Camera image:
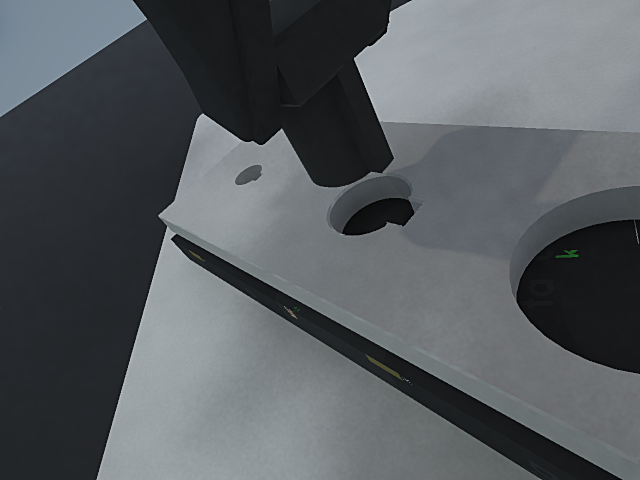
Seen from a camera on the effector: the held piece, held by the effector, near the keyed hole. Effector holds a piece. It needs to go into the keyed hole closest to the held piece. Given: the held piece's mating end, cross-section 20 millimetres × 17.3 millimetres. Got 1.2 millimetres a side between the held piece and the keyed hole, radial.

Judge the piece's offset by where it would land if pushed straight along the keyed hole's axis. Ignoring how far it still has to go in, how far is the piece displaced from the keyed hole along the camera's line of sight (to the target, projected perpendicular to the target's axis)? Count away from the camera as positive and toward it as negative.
+1 mm
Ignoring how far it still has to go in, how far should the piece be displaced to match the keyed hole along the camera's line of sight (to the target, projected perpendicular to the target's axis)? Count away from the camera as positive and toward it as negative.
-1 mm
